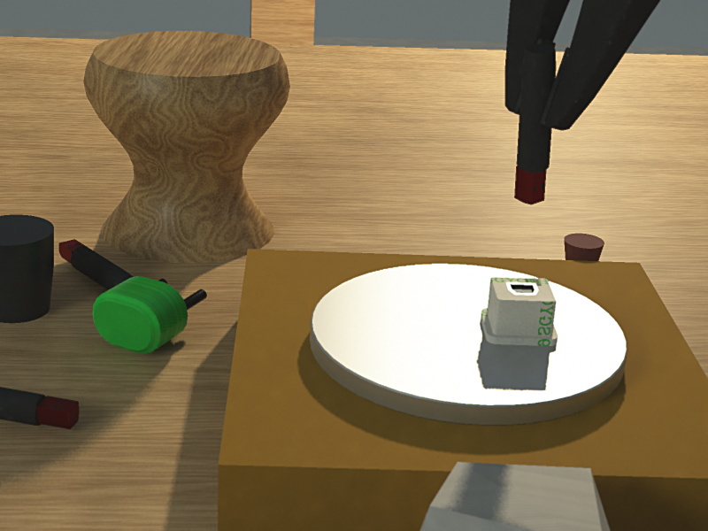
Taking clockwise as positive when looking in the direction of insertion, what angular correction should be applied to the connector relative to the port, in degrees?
33°
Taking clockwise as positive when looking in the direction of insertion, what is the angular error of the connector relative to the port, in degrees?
-33°
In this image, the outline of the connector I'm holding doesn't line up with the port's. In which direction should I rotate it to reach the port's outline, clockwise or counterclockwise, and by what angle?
Clockwise, 33°.
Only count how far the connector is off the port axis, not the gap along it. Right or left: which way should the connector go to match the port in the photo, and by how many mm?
Right, 1 mm
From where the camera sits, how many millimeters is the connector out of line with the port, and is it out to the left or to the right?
1 mm, to the left
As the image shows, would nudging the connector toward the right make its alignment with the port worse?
No
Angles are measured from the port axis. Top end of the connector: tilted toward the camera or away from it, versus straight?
Toward
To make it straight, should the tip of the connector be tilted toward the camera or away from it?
The tip should be tilted 6° toward the camera.
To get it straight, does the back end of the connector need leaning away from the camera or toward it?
Away from the camera
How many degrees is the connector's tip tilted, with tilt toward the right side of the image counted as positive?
2°
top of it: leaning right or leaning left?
left
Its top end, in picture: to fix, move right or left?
right
